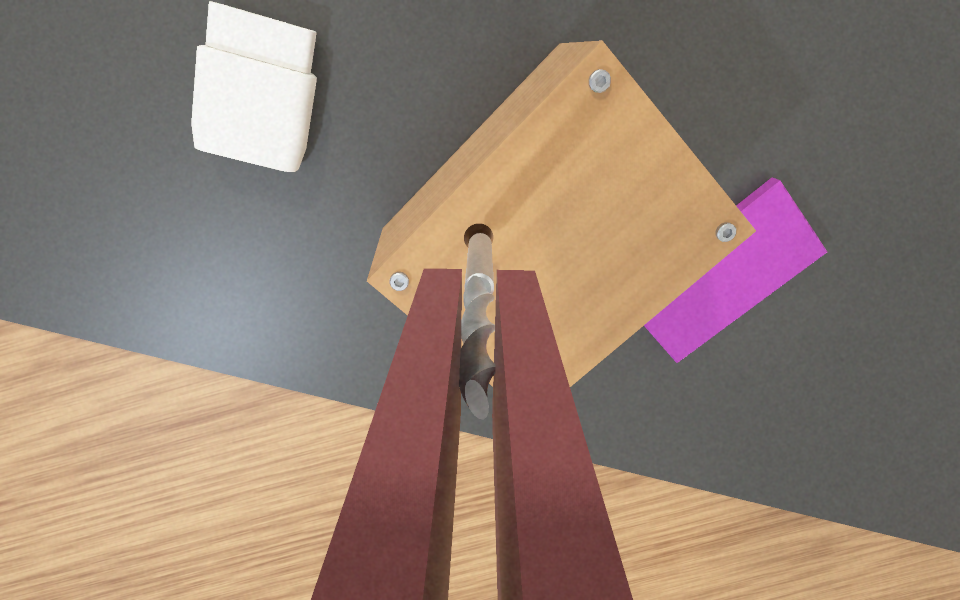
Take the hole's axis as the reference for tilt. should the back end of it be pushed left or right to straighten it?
right
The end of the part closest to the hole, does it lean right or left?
It leans right.
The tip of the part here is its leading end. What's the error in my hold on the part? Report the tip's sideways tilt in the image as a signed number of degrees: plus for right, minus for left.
3.4°
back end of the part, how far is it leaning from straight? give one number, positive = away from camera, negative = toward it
-4.6°
